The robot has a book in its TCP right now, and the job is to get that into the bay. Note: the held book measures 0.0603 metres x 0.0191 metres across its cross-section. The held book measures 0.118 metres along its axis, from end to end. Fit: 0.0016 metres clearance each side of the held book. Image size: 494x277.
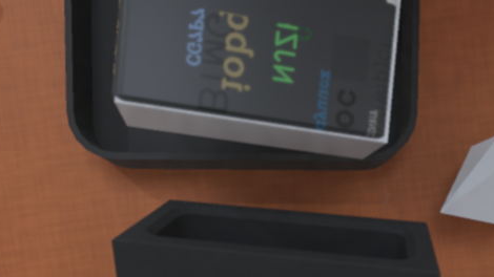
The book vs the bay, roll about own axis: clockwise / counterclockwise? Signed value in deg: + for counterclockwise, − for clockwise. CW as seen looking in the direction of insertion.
19
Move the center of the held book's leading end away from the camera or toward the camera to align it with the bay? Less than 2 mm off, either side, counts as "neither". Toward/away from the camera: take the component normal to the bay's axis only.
neither
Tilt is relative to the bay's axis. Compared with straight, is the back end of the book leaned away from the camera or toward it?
Away from the camera
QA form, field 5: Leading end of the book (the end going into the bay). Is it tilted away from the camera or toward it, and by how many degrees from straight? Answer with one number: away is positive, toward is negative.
-25°
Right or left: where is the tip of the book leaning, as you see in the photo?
left
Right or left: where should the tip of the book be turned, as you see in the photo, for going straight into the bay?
right
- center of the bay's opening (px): (282, 229)
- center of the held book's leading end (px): (252, 133)
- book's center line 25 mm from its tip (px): (261, 26)
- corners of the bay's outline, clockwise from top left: (148, 232), (181, 206), (405, 227), (409, 258)
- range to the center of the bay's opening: 12.5 cm
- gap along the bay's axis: 23.9 mm
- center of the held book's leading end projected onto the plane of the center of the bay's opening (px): (251, 230)
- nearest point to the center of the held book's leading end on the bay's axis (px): (286, 134)
